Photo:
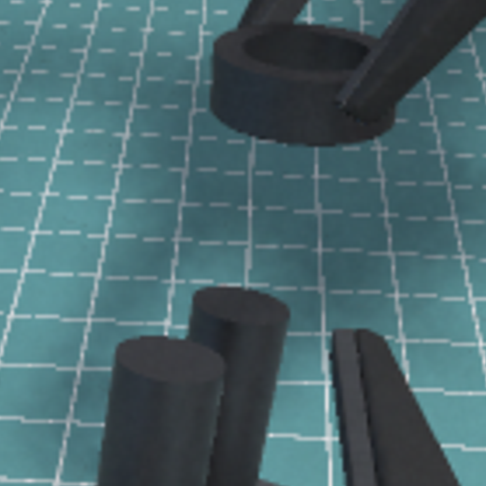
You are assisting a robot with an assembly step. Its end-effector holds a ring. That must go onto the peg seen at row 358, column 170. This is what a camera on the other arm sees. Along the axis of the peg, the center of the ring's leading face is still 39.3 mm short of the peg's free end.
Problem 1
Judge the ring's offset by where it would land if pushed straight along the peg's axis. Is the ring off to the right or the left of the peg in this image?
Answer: The right
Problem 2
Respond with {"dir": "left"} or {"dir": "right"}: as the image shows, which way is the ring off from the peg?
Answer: {"dir": "right"}
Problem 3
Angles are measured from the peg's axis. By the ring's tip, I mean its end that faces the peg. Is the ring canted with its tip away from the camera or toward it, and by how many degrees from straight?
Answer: Tip away from the camera, 8°
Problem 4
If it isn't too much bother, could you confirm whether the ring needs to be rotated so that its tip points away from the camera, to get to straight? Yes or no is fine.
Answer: No
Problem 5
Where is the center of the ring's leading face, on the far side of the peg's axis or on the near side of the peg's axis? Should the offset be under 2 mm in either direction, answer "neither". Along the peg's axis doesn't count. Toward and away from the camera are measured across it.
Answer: neither
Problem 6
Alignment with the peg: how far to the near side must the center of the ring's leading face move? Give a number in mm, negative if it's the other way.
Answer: -0.1
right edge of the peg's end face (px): (225, 368)
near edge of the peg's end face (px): (164, 381)
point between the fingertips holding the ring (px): (293, 84)
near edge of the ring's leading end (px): (300, 146)
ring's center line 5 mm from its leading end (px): (305, 77)
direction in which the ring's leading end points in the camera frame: [-0.05, 0.87, 0.48]
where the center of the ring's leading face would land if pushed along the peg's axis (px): (253, 373)
